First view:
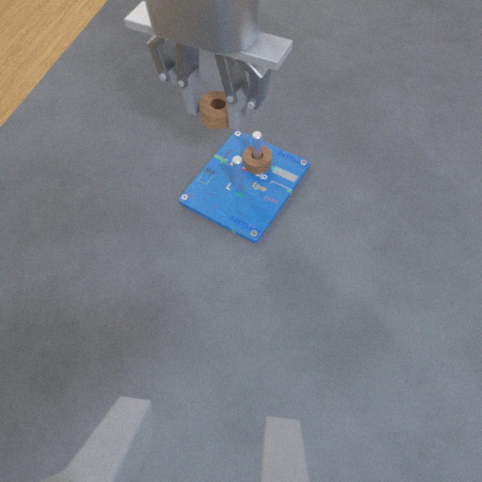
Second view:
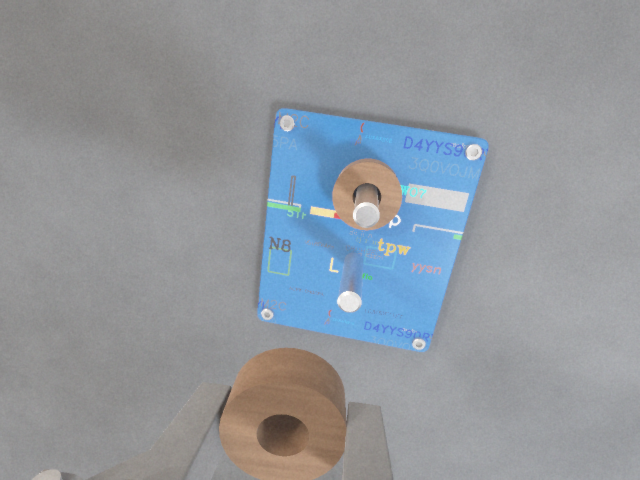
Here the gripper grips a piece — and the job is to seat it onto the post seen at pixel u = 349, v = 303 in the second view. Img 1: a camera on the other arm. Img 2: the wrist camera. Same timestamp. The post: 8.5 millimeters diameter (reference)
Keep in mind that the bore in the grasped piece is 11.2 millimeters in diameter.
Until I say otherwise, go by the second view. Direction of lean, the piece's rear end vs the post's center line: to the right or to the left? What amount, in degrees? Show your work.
Leading end at [289, 395]
10 mm back along its center line: [284, 427]
If it were straight, that would be at [279, 429]
The difference has a component of 4.3 px to the right
At about 4.61 px/mm, that's 4.3 / 4.61 = 0.9 mm
Its rear end leans asin(0.9 / 10) = 5° that way, so its leading end points to the left
So: 5° right

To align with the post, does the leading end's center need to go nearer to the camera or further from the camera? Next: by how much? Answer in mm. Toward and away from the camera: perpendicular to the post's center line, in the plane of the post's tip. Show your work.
The second view: leading end at [289, 395], post at [349, 303]
The first view: leading end at [218, 116], post at [237, 158]
Let g be the gap along the axis, d the offset away from the second view's camera, and s the offset to the right in the second view
s ≈ -11.9 mm
In the second view it looks 23.6 mm out along the axis: 0.49 g + 0.87 d + 0.08 s = 23.6
In the first view it looks 32.2 mm out along the axis: 0.66 g - 0.6 d - 0.46 s = 32.2
Solving: g = 43.7 mm, d = 3.6 mm
So: 3.6 mm nearer

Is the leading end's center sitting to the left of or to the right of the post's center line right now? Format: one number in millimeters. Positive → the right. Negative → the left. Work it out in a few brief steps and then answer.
Leading end at [289, 395], post at [349, 303]
Gap along the axis ≈ 43.8 mm
Pushed straight on, it lands at [314, 304]
Its miss has a component of 33.6 px to the left
Scale that way ≈ 2.83 px/mm
Offset = 33.6 / 2.83 = 11.9 mm
So: -11.9

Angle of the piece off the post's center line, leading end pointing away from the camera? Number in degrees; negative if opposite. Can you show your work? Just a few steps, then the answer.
If it were straight, the piece would be seen about 45° from end-on
It's seen about 41° from end-on
Its rear end leans 45 - 41 = 4° nearer to the camera, so its leading end points further from the camera
So: 4
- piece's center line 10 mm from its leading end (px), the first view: [218, 106]
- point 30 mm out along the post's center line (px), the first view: [234, 133]
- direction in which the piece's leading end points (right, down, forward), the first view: [-0.06, 0.48, 0.88]
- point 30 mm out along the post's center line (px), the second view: [343, 358]
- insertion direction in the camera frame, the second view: [0.13, -0.33, 0.93]
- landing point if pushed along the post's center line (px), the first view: [223, 156]
